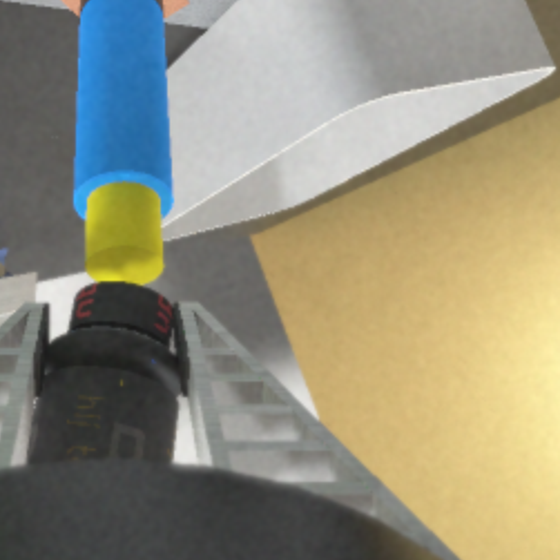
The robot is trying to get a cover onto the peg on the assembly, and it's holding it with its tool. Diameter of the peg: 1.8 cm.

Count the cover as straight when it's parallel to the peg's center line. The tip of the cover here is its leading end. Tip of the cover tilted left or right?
Right

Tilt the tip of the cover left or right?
Left

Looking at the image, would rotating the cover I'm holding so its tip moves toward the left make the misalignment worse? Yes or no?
No
